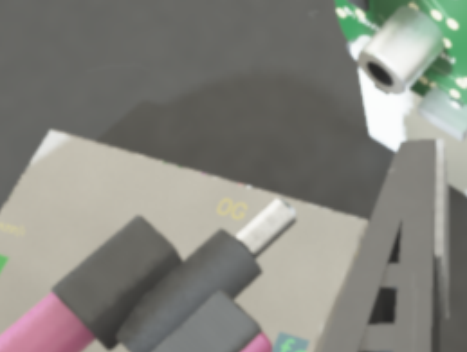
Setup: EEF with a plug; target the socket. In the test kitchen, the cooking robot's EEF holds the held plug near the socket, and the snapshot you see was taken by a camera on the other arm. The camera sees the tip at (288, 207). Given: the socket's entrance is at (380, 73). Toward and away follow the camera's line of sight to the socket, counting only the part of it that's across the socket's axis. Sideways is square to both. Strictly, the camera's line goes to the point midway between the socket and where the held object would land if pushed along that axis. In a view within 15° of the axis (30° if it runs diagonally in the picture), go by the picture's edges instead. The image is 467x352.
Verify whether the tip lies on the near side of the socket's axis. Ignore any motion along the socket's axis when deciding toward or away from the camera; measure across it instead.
No
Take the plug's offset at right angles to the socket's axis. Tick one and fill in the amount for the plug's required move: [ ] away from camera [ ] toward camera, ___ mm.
Toward camera, 8.9 mm
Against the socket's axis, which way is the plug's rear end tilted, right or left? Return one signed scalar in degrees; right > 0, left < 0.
-6
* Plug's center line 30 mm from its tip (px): (152, 331)
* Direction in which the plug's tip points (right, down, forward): [0.65, -0.65, 0.39]
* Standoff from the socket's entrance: 26.4 mm
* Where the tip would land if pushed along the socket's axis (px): (382, 102)
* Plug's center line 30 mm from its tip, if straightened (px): (167, 343)
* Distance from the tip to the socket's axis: 9.7 mm
